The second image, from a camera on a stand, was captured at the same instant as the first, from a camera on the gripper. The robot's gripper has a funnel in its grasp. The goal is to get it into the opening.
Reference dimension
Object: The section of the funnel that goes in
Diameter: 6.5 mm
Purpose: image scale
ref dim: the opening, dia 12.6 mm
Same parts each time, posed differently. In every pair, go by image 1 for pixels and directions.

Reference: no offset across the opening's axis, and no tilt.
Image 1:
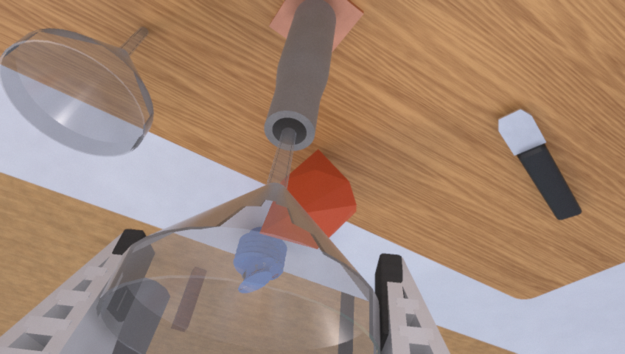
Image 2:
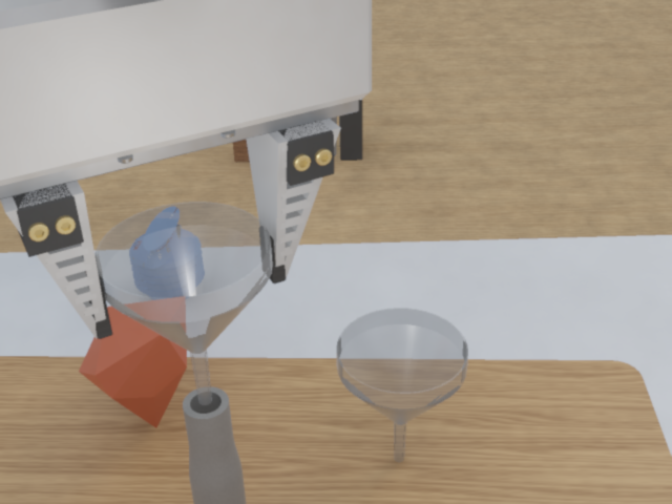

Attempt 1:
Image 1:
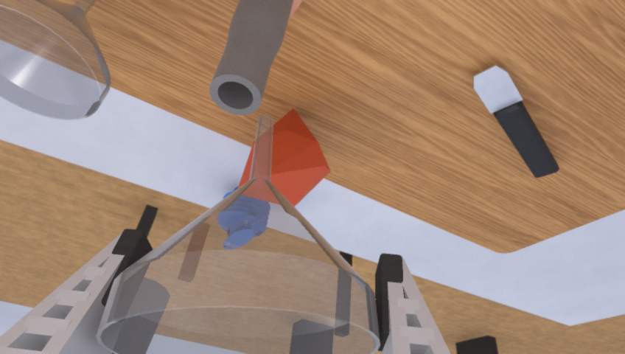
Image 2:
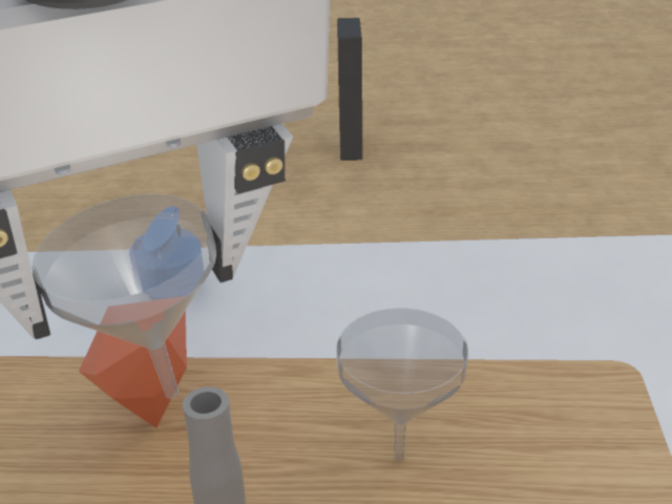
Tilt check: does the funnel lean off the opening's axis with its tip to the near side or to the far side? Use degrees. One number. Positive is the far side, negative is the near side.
2
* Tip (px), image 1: (265, 119)
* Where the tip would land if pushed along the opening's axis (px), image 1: (269, 105)

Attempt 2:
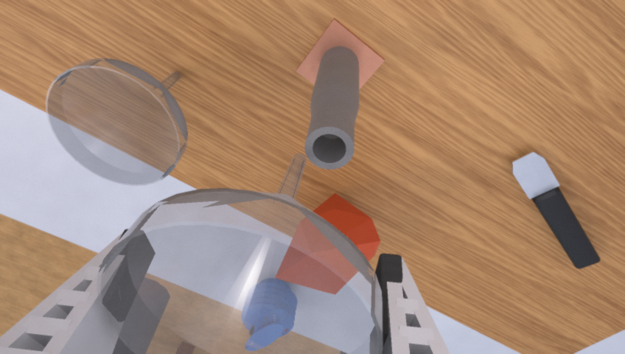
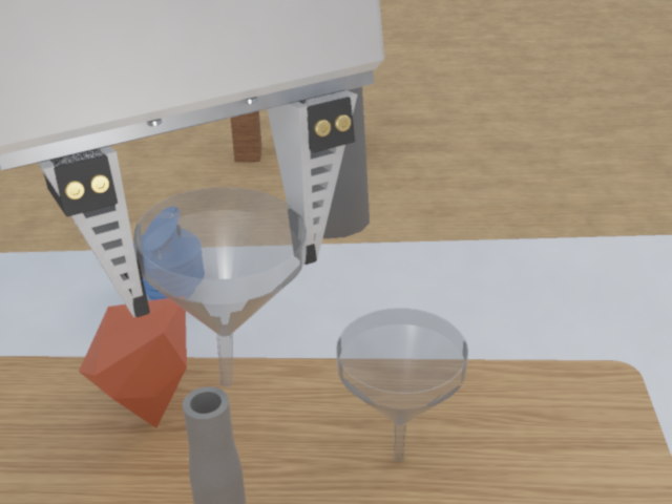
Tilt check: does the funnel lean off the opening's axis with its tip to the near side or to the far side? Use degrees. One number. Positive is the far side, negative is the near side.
1
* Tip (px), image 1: (299, 159)
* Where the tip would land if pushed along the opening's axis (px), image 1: (300, 156)
